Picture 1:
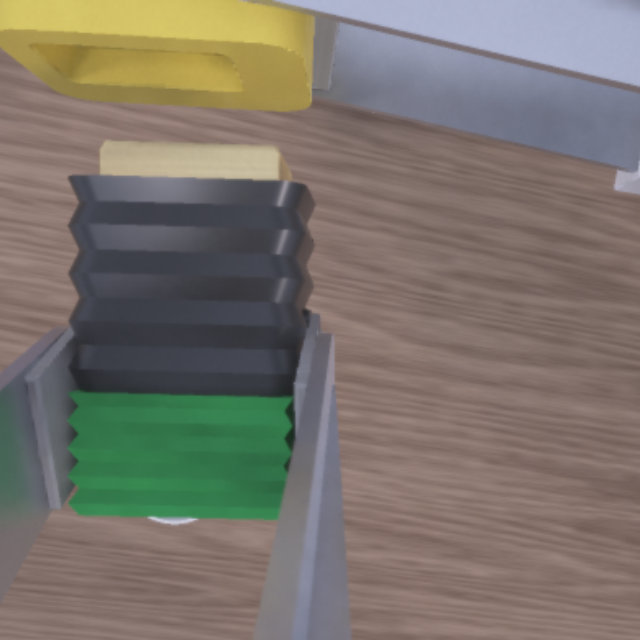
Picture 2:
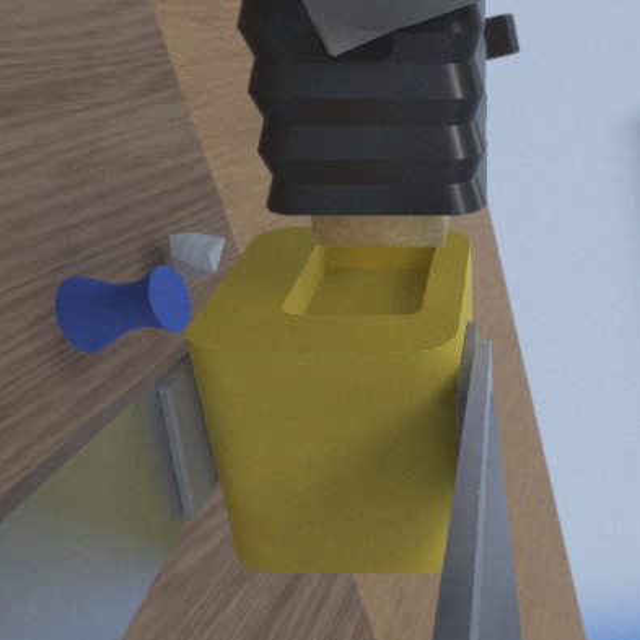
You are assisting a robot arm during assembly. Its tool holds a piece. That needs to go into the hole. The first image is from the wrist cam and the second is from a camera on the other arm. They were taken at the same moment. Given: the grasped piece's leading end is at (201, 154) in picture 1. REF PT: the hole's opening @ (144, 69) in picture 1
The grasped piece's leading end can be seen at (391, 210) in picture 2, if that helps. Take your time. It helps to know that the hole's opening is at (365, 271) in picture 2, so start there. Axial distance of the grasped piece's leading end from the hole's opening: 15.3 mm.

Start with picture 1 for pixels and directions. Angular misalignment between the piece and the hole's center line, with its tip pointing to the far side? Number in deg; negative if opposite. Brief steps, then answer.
If it were straight, the piece would be seen about 79° from end-on
It's seen about 79° from end-on
Its back end leans 79 - 79 = 0°
So: 0
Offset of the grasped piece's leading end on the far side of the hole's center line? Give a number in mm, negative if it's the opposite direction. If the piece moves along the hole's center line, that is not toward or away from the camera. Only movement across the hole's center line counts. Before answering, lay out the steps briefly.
Picture 1: tip at (201, 154), hole at (144, 69)
Picture 2: tip at (391, 210), hole at (365, 271)
Let g be the gap along the axis, d the offset away from picture 1's camera, and s the offset to the right in picture 1
s ≈ 9.9 mm
In picture 1 it looks 12.2 mm out along the axis: 0.96 g + 0.27 d - 0.01 s = 12.2
In picture 2 it looks 4.6 mm across the axis (right is positive): -0.92 d - 0.4 s = 4.6
Solving: g = 15.4 mm, d = -9.3 mm
So: -9.3
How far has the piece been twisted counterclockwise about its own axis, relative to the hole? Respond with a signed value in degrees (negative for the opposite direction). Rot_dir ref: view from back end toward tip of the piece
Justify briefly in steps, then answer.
Across its tip, its midline runs from (120, 152) to (283, 156)
Matched to the hole, that would run from (119, 151) to (283, 157)
So it's rolled about 2° counterclockwise
So: 2
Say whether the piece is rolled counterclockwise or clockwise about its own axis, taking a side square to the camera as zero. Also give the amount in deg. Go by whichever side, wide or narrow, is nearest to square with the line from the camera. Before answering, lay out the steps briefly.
Across its tip, its midline runs from (120, 152) to (283, 156)
Square to the camera, that would run from (117, 148) to (283, 160)
So it's rolled about 12° counterclockwise
So: 12° counterclockwise
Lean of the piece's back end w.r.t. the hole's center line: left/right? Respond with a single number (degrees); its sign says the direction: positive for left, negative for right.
-1
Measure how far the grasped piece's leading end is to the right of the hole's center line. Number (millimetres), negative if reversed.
9.9
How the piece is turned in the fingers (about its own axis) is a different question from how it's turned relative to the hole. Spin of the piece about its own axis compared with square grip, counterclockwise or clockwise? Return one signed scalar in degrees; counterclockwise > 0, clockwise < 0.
0
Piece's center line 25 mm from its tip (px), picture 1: (200, 304)
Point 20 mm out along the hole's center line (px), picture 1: (141, 186)
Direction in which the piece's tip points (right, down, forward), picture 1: [0.03, -1.00, -0.08]
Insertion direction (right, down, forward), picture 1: [0.04, -1.00, -0.08]
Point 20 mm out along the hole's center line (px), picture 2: (354, 157)
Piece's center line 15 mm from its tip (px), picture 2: (383, 109)
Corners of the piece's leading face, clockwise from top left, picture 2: (347, 180), (451, 181), (443, 246), (318, 246)
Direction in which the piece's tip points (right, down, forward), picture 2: [-0.01, 0.84, 0.55]
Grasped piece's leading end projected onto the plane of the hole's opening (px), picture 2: (397, 301)
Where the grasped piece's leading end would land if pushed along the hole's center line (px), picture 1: (204, 60)
